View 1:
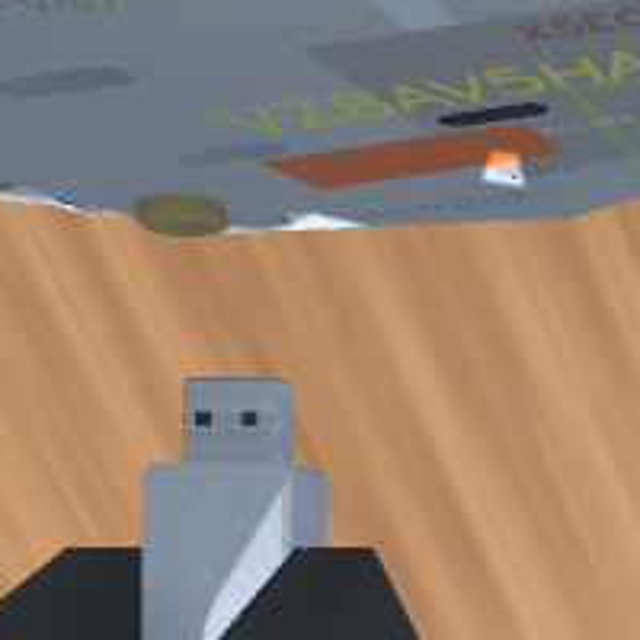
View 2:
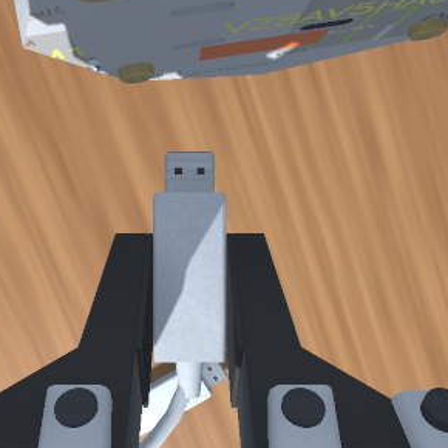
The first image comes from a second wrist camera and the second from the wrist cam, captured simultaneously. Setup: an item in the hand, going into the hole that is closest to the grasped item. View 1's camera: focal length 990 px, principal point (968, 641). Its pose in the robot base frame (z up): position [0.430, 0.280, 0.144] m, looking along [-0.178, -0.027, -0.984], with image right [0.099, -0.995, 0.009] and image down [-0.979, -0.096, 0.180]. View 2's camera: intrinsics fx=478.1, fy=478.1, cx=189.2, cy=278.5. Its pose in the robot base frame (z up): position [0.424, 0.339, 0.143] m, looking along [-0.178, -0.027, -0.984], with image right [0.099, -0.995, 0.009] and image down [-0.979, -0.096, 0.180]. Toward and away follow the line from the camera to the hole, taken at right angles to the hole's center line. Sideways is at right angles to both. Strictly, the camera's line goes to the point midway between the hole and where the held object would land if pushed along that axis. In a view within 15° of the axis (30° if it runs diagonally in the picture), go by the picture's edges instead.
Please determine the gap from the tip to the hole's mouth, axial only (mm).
17 mm

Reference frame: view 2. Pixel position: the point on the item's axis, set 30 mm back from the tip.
(189, 332)

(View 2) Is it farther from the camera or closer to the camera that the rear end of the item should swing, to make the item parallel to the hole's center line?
farther

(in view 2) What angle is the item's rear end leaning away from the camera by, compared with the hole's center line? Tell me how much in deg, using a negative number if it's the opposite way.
-11.2

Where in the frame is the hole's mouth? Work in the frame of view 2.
(198, 43)

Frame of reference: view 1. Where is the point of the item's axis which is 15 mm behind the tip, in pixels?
(237, 566)

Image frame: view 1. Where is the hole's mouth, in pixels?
(232, 154)

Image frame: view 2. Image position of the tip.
(189, 153)

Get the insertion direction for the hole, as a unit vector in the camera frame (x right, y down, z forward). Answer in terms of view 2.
[-0.14, -0.97, -0.18]

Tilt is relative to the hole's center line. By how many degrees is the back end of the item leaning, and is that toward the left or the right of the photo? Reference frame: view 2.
7.6°, toward the left.

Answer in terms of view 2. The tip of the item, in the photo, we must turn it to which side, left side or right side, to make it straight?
left

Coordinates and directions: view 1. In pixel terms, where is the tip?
(238, 381)

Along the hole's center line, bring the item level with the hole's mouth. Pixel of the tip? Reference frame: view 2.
(174, 46)

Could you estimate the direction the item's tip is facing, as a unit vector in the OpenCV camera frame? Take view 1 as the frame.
[0.00, -1.00, 0.01]

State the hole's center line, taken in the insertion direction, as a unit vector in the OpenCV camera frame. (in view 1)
[-0.14, -0.97, -0.18]

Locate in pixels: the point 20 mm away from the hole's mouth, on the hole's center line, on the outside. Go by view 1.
(299, 414)

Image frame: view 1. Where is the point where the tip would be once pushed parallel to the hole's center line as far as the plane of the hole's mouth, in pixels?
(179, 160)
